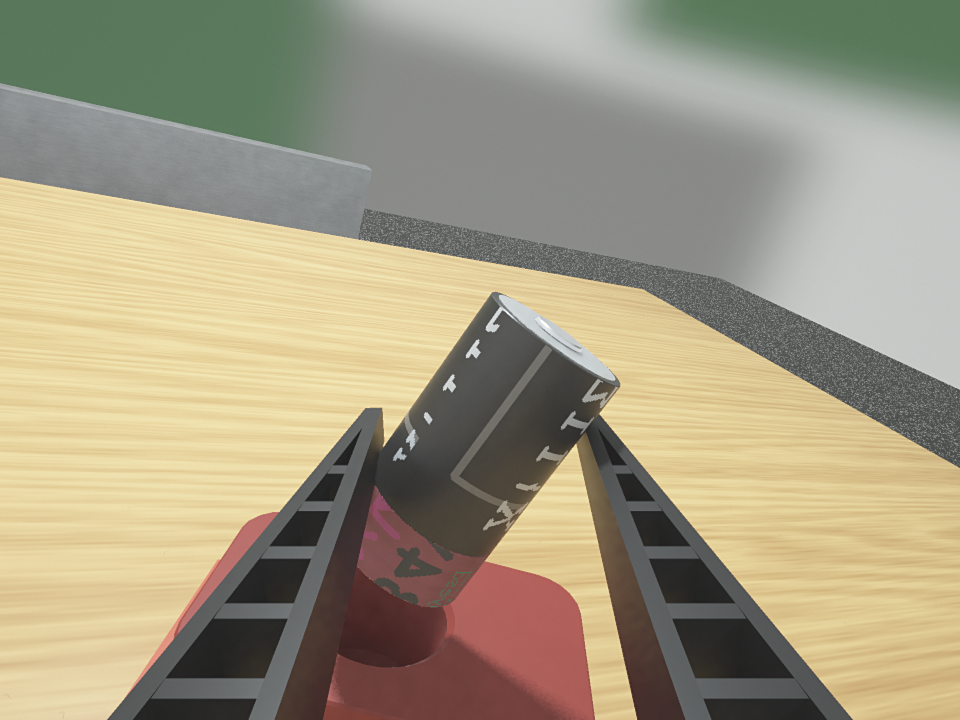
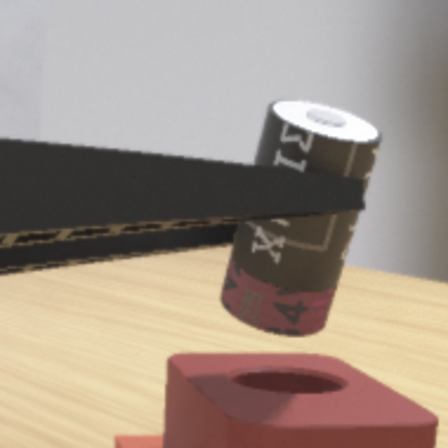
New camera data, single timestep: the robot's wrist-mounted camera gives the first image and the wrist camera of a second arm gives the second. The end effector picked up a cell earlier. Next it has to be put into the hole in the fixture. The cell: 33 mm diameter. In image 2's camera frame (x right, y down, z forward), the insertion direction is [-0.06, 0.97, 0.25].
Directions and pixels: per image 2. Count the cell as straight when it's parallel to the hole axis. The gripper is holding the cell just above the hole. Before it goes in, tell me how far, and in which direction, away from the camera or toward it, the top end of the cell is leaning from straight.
17 degrees, toward the camera
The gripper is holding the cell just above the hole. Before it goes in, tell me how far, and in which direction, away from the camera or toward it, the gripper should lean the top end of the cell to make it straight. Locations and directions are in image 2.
17 degrees, away from the camera
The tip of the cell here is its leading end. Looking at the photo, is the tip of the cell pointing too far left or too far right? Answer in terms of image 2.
It's pointing too far left.
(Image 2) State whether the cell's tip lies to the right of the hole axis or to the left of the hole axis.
Left
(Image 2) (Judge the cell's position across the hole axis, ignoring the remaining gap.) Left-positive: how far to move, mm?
-5.8 mm
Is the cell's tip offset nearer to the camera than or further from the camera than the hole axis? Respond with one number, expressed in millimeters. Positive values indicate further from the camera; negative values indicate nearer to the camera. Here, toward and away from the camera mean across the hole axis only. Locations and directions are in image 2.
-2.8
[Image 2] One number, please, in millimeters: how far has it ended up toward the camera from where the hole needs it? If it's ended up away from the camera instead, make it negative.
+2.8 mm
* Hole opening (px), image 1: (380, 607)
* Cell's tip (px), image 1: (398, 552)
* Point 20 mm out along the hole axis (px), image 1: (398, 540)
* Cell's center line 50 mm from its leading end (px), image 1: (526, 378)
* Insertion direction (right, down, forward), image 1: [-0.26, 0.91, 0.33]
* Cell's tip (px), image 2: (273, 309)
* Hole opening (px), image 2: (287, 379)
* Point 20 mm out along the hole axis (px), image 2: (292, 314)
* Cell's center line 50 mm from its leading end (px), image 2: (315, 155)
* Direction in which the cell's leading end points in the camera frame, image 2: [-0.21, 0.82, 0.53]
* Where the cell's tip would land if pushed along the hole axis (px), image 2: (268, 379)
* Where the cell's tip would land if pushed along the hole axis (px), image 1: (378, 626)
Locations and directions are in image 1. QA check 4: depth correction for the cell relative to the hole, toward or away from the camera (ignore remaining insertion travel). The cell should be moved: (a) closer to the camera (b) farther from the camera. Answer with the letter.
b
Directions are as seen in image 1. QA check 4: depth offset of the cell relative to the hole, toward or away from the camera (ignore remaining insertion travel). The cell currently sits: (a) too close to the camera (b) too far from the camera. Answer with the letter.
a
